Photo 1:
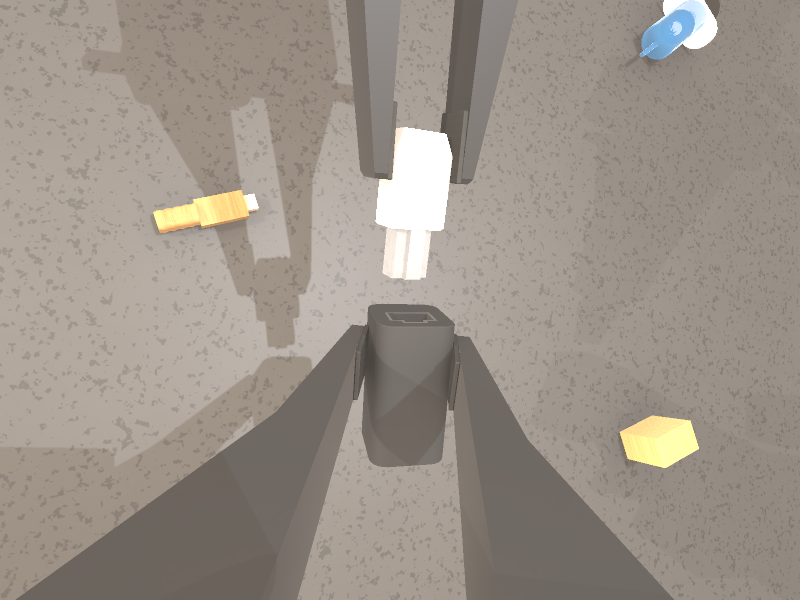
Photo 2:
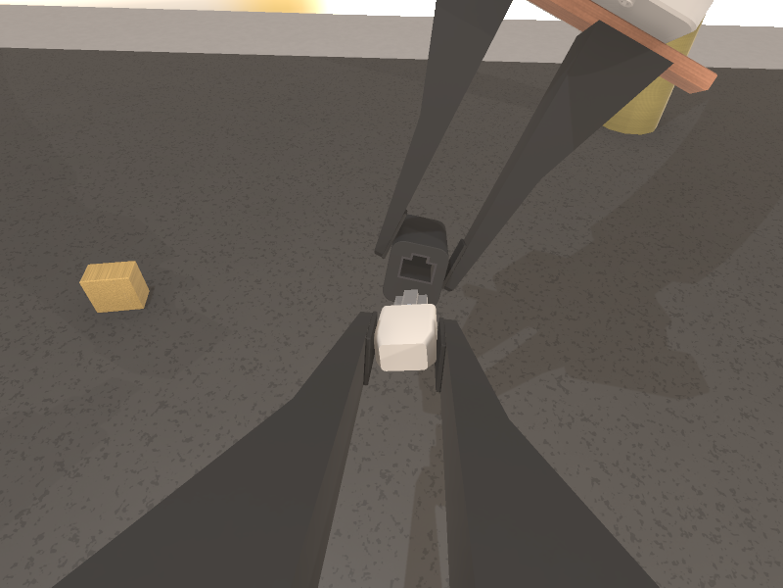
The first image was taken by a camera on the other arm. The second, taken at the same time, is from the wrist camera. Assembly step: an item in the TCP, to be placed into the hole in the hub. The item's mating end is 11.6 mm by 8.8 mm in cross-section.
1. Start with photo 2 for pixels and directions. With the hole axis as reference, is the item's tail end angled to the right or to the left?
Left
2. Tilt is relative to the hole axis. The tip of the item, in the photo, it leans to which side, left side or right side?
right
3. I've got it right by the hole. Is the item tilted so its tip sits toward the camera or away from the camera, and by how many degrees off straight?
Tip away from the camera, 2.6°
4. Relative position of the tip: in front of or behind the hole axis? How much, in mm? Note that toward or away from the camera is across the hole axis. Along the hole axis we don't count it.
Behind, 9.3 mm
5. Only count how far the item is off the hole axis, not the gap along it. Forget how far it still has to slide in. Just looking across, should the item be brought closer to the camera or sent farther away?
closer
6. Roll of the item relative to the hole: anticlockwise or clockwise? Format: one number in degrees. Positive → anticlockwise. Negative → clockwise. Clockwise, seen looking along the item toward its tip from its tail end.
16.9
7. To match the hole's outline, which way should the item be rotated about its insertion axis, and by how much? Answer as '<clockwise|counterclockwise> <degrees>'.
clockwise 16.9
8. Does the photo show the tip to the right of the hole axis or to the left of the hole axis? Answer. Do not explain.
Left
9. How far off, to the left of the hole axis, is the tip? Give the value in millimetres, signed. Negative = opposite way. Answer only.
0.7
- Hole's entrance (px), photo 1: (410, 316)
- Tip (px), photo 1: (404, 275)
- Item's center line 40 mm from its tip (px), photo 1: (419, 139)
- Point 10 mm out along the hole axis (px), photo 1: (412, 283)
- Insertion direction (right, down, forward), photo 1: [-0.06, 0.97, 0.23]
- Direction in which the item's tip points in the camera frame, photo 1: [-0.10, 0.96, 0.26]
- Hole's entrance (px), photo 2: (417, 270)
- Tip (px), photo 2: (412, 303)
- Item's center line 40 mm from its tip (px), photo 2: (403, 354)
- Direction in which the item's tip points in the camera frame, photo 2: [0.10, -0.35, 0.93]
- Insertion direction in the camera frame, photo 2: [0.08, -0.40, 0.91]
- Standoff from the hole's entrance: 10.3 mm
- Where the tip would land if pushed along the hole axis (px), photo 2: (413, 292)
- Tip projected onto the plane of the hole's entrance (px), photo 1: (401, 308)
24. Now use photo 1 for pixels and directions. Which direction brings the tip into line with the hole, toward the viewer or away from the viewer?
Toward
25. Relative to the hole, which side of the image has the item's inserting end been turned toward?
Left
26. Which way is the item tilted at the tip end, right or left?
Left
